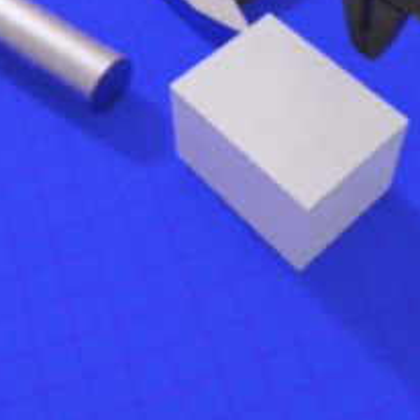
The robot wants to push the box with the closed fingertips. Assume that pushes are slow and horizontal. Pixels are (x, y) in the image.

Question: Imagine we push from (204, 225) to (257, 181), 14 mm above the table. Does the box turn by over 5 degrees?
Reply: No.
